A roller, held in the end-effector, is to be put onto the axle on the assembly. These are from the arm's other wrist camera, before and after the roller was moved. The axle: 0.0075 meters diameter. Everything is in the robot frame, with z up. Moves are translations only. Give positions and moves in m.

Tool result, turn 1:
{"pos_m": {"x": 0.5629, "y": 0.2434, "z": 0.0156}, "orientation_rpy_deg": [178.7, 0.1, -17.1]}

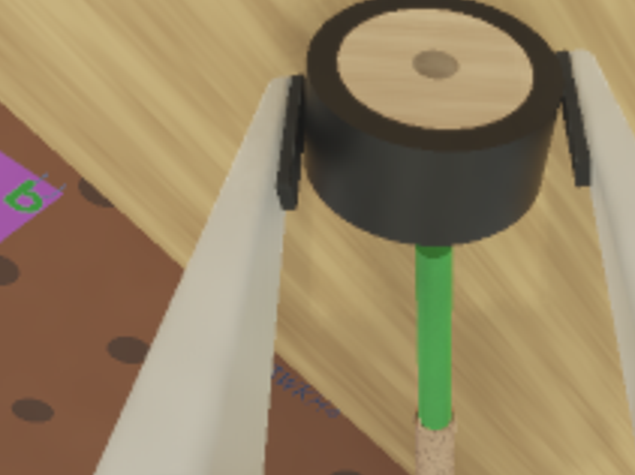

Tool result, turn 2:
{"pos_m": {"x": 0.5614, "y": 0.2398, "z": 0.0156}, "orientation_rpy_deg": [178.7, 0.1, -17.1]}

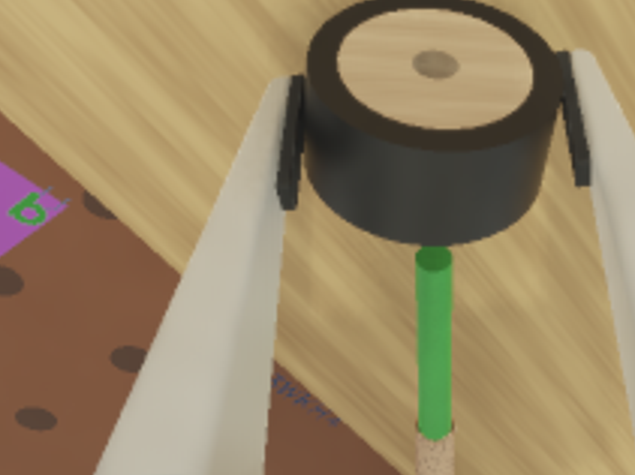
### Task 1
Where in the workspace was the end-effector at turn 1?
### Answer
{"x": 0.5629, "y": 0.2434, "z": 0.0156}
